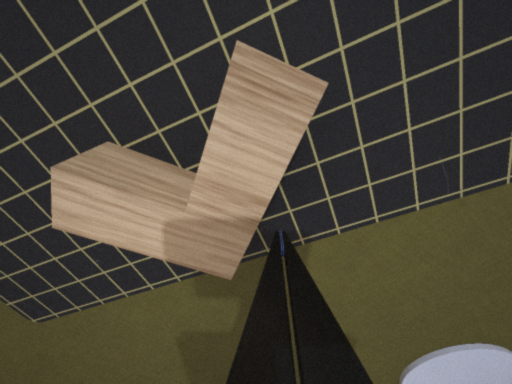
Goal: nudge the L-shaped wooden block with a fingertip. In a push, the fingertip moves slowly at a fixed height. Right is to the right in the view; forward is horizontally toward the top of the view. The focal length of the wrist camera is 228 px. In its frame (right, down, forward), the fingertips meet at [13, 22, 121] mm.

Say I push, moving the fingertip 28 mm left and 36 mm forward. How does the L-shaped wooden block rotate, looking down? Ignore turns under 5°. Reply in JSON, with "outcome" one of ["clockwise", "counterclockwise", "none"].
{"outcome": "counterclockwise"}

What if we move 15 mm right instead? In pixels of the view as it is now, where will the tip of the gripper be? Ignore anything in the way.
[307, 234]

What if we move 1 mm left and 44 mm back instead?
[275, 290]
